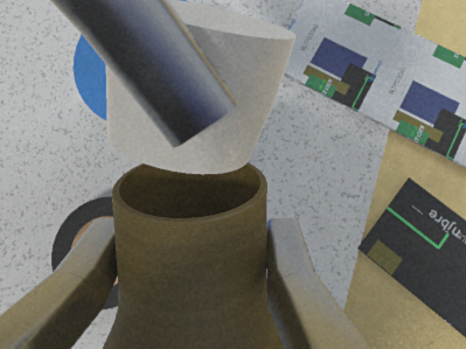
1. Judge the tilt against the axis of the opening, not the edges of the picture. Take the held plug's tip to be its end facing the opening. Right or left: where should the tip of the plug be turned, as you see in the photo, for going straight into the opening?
right

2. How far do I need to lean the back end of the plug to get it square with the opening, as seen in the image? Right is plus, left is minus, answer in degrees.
-12.7°

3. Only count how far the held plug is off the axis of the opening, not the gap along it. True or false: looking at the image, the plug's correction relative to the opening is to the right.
True

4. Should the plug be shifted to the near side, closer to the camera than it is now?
No

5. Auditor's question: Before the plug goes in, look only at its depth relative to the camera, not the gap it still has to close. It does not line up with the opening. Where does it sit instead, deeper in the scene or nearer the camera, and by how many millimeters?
Nearer the camera, 15.2 mm
